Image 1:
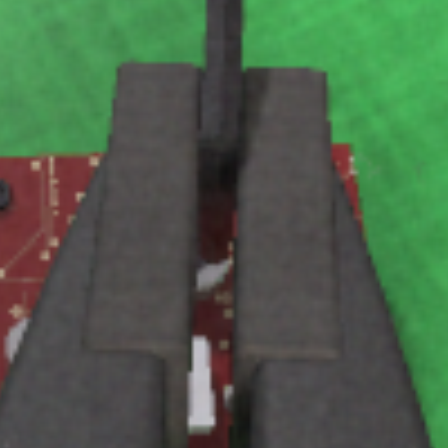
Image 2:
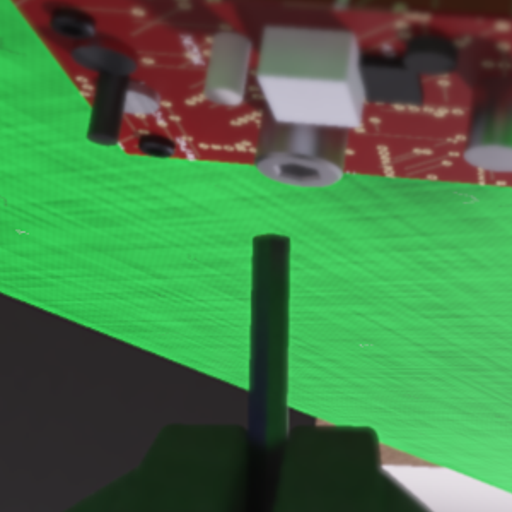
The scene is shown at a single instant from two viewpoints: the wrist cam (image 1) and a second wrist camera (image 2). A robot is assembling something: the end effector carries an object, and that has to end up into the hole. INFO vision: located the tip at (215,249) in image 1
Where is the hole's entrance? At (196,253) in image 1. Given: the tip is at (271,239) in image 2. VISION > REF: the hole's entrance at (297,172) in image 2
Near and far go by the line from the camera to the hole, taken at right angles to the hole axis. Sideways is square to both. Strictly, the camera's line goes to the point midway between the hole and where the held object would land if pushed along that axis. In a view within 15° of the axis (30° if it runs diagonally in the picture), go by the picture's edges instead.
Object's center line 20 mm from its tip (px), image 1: (217,194)
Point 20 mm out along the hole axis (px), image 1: (219,200)
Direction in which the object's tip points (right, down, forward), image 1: [-0.02, 0.52, 0.85]
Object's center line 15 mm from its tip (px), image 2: (268,387)
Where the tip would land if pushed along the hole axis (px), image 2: (283,164)
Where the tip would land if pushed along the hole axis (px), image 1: (207,268)

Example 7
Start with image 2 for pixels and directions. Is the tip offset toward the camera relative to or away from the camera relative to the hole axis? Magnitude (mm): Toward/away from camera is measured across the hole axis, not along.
Toward, 1.7 mm

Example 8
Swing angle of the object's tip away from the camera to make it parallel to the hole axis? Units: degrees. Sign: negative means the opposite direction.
-1.4

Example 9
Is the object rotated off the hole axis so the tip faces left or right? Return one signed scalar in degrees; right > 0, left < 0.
-7.3

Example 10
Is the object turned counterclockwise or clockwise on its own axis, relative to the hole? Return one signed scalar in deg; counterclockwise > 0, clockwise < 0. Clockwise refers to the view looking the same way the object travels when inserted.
-7.6

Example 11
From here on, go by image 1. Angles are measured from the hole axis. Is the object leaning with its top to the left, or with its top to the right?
Top to the left
